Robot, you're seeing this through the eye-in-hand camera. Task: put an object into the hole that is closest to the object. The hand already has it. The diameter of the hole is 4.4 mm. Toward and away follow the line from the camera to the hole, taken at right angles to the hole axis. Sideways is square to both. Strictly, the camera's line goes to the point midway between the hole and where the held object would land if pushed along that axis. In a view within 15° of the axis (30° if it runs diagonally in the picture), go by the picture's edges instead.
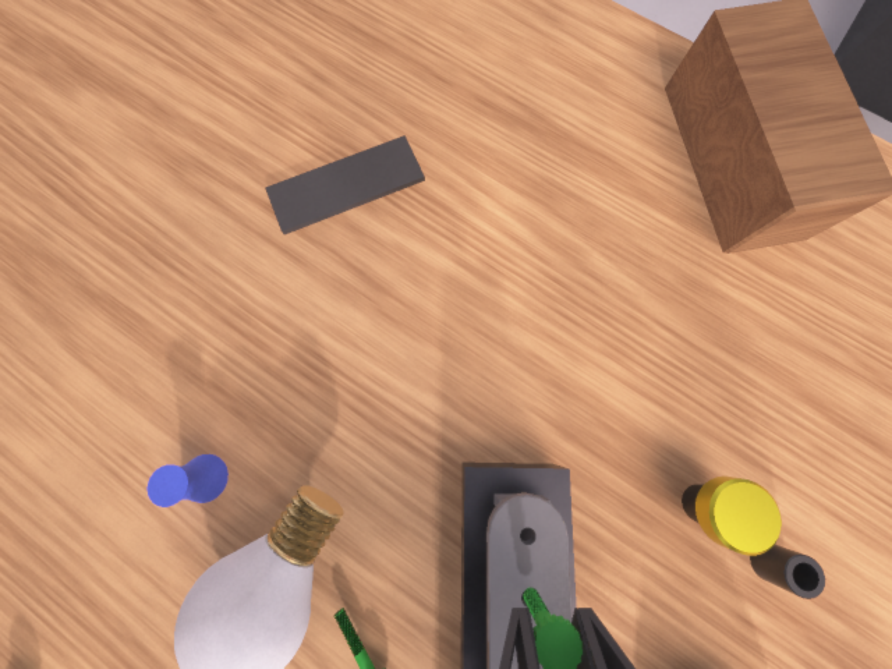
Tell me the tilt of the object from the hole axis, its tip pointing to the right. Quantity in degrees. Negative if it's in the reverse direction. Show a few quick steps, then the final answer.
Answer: Tip at [530, 595]
20 mm back along its center line: [551, 634]
If it were straight, that would be at [550, 633]
The difference has a component of 0.5 px to the right
At about 4.85 px/mm, that's 0.5 / 4.85 = 0.1 mm
Its tail end leans asin(0.1 / 20) = 0° that way
So: 0

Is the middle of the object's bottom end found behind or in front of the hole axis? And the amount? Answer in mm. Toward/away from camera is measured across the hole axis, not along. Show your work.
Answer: Tip at [530, 595], hole at [529, 598]
Gap along the axis ≈ 2.5 mm
Pushed straight in, it lands at [529, 591]
Its miss has a component of 6.0 px toward the viewer
Scale that way ≈ 4.26 px/mm
Offset = 6.0 / 4.26 = 1.4 mm
So: In front, 1.4 mm

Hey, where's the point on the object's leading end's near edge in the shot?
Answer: [527, 587]

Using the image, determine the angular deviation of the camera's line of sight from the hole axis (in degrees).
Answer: 22 degrees

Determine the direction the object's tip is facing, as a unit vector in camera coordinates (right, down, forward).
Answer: [-0.01, 0.22, 0.98]
